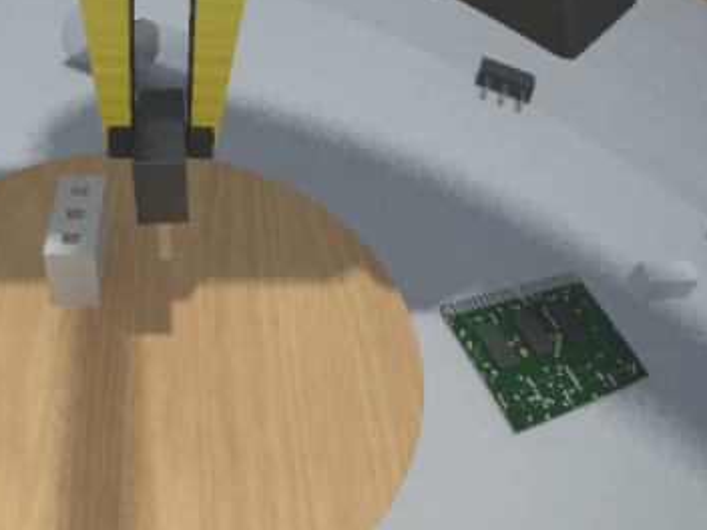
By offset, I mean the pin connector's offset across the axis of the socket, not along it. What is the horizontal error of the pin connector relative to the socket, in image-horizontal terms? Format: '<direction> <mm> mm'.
right 19 mm

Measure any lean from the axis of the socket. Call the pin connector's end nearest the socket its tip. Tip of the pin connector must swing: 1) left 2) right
1

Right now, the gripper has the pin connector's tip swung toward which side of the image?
Right

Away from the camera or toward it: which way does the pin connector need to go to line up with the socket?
away

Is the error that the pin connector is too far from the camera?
No
